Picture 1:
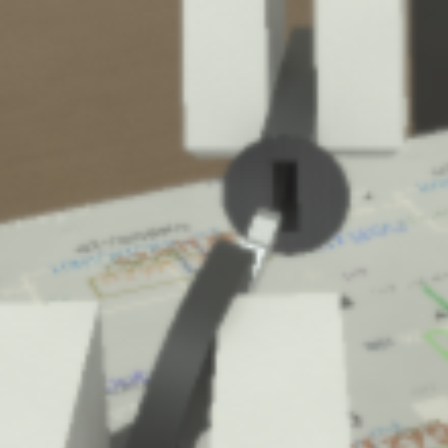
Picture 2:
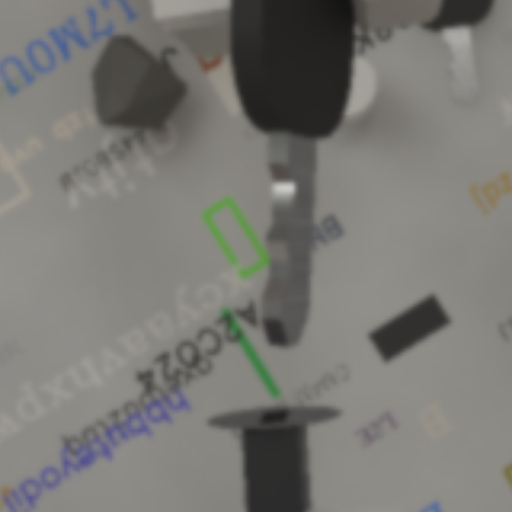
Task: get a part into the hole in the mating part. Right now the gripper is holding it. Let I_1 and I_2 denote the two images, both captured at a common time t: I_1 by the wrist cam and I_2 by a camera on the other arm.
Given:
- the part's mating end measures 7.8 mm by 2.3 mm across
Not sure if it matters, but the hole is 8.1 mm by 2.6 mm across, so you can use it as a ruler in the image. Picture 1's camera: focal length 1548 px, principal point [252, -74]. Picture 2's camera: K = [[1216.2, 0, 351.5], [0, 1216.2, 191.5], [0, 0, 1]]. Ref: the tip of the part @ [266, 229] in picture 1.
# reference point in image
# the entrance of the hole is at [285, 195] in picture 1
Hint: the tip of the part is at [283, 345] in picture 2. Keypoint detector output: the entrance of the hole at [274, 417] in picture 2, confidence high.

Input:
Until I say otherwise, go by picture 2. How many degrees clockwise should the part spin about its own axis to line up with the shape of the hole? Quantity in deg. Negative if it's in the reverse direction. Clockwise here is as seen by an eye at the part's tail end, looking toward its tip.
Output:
-19
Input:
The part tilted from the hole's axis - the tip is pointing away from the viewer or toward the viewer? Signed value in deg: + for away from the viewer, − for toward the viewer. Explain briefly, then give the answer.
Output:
If it were straight, the part would be seen about 84° from end-on
It's seen about 84° from end-on
Its tail end leans 84 - 84 = 0°
Answer: 0
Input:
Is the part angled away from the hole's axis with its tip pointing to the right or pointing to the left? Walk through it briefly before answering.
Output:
Tip at [283, 345]
30 mm back along its center line: [297, 53]
If it were straight, that would be at [266, 54]
The difference has a component of 30.8 px to the right
At about 9.71 px/mm, that's 30.8 / 9.71 = 3.2 mm
Its tail end leans asin(3.2 / 30) = 6° that way, so its tip points to the left
Answer: left
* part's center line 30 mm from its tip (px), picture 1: [191, 380]
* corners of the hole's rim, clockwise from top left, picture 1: [271, 159], [296, 159], [299, 231], [274, 231]
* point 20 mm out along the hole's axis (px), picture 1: [265, 282]
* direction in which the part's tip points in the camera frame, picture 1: [0.22, -0.23, 0.95]
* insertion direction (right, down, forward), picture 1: [0.11, -0.24, 0.96]
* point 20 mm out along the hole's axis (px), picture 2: [263, 221]
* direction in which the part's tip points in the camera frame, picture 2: [-0.05, 1.00, -0.01]
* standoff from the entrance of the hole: 7.2 mm
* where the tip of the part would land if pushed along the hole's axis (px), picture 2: [287, 415]
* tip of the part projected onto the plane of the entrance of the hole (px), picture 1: [274, 201]
